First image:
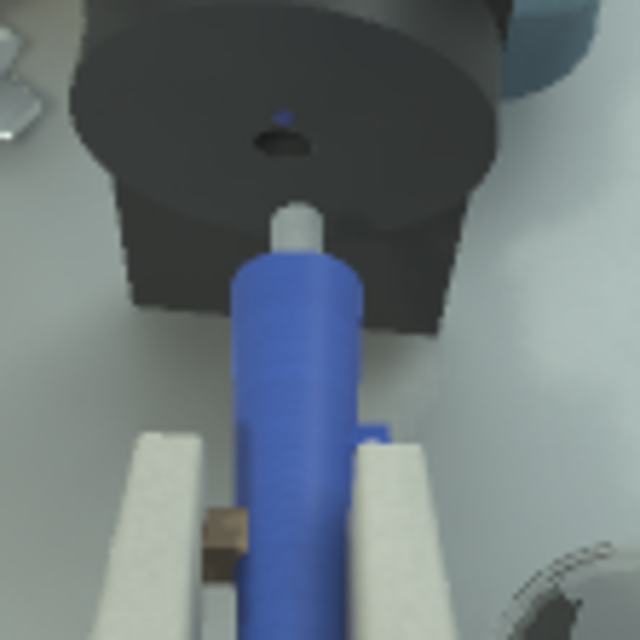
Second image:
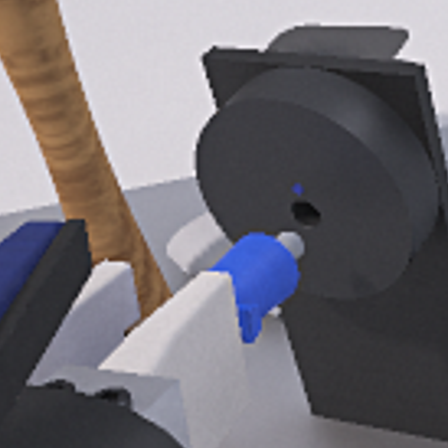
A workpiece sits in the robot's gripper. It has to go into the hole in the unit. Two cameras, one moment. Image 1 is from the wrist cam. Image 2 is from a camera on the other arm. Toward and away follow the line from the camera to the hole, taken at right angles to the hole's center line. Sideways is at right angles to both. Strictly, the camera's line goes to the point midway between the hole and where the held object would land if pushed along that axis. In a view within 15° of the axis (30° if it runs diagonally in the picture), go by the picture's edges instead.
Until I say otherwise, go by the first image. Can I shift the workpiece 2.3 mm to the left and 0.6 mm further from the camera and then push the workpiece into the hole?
Not yet. Swing the workpiece's back end 4 degrees to the left and 13 degrees further from the camera, pivoting on its tip. Then make that move, and slide it straight in.
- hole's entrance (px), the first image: [283, 146]
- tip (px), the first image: [297, 220]
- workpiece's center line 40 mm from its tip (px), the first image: [292, 586]
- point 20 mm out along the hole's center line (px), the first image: [264, 318]
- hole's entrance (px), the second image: [306, 214]
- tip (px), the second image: [291, 244]
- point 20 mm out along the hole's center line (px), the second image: [248, 283]
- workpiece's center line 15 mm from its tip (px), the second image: [247, 282]
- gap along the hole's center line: 9.1 mm
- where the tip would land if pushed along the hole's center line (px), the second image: [316, 214]
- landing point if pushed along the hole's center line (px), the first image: [305, 146]

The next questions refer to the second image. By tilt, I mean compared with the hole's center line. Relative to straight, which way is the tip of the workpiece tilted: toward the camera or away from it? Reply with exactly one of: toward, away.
away

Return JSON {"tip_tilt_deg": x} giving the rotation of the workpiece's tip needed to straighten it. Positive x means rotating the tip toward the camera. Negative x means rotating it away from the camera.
{"tip_tilt_deg": 12}
